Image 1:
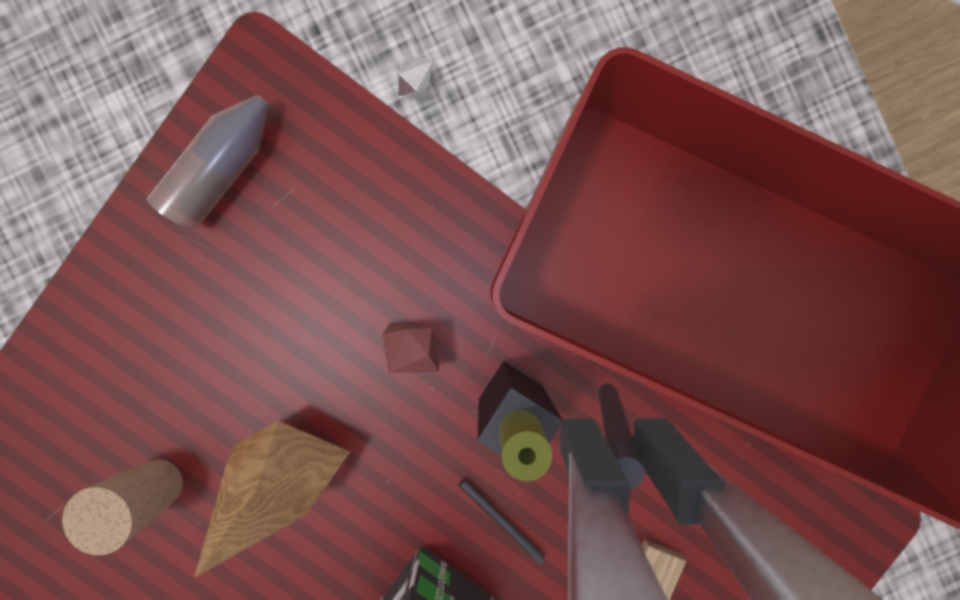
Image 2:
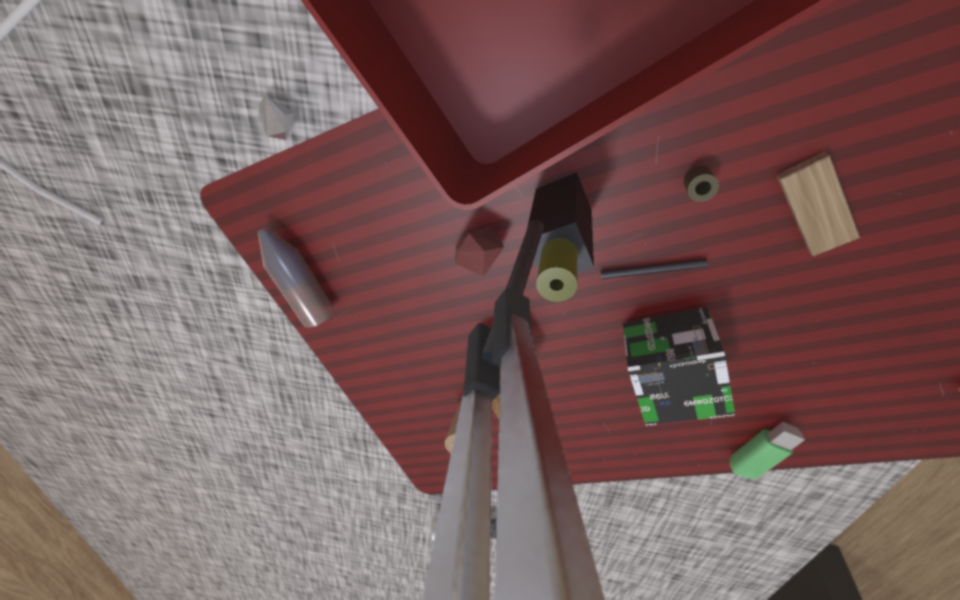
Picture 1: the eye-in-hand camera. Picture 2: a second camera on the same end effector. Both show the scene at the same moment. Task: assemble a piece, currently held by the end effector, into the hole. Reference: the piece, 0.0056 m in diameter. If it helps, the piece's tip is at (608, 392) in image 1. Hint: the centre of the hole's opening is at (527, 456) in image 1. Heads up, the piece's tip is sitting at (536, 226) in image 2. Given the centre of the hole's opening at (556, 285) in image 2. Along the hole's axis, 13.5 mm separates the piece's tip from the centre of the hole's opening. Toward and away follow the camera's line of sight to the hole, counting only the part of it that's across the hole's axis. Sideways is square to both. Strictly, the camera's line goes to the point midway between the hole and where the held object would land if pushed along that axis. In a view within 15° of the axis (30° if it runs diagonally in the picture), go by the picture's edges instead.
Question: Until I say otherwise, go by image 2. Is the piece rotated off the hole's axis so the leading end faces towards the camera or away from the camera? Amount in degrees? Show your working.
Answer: Leading end at (536, 226)
50 mm back along its center line: (500, 333)
If it were straight, that would be at (520, 311)
The difference has a component of 27.1 px away from the camera
At about 2.91 px/mm, that's 27.1 / 2.91 = 9.3 mm
Its rear end leans asin(9.3 / 50) = 11° that way, so its leading end points towards the camera
Answer: Towards, 11°

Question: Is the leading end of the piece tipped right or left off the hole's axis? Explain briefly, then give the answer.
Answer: Leading end at (536, 226)
50 mm back along its center line: (500, 333)
If it were straight, that would be at (520, 311)
The difference has a component of 18.8 px left
At about 3.71 px/mm, that's 18.8 / 3.71 = 5.1 mm
Its rear end leans asin(5.1 / 50) = 6° that way, so its leading end points right
Answer: Right

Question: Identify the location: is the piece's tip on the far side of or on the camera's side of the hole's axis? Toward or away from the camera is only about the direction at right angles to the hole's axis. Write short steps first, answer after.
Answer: Image 2: leading end at (536, 226), hole at (556, 285)
Image 1: leading end at (608, 392), hole at (527, 456)
Let g be the gap along the axis, d the offset away from image 2's camera, and s the offset to the right in image 2
s ≈ -10.3 mm
In image 2 it looks -19.9 mm out along the axis: 0.55 g + 0.84 d + 0.04 s = -19.9
In image 1 it looks 28.4 mm across the axis (right is positive): -0.97 d + 0.25 s = 28.4
Solving: g = 13.3 mm, d = -31.9 mm
Answer: Camera's side

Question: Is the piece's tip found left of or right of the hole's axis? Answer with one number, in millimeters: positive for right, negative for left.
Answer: -10.3
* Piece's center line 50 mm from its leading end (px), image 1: (622, 454)
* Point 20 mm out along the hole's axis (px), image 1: (533, 482)
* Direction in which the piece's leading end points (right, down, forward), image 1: [0.21, -0.04, 0.98]
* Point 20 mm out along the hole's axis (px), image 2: (554, 313)
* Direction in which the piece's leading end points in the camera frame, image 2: [0.28, -0.70, 0.66]
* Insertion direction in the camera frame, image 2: [0.18, -0.57, 0.80]
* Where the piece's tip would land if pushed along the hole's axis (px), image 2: (539, 210)
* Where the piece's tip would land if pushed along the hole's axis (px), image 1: (596, 382)
